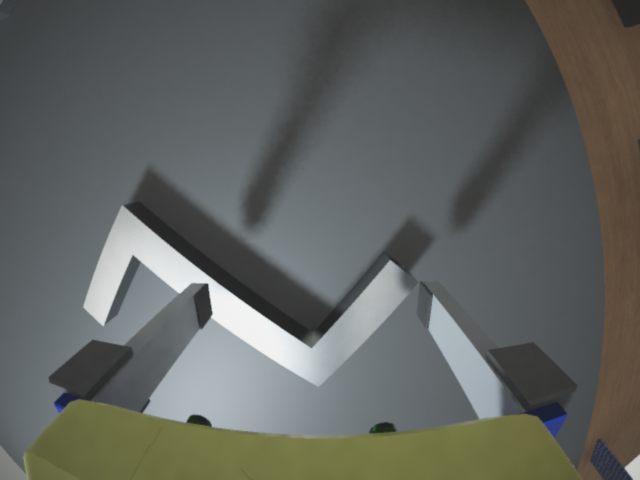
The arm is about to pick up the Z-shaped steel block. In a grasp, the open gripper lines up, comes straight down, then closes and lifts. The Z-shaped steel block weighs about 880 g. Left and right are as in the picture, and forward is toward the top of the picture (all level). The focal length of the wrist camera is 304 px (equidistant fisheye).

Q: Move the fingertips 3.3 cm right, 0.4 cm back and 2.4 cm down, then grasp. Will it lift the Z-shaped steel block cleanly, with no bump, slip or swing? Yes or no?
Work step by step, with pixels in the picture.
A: Open fingertips: [281, 290] and [457, 286]
Their height above the table: 0.9 cm
Way in: clear.
The fingers overlap it by 1.0 cm from their tips.
Width at the pads: 3.8 cm
Once gripped, the pads press on it about 15° from head-on.
Weight: about 880 g
Center of mass: [222, 296], 9.0 cm horizontally from the middle of where it's gripped
That's more twist than the pads can resist.
Answer: No
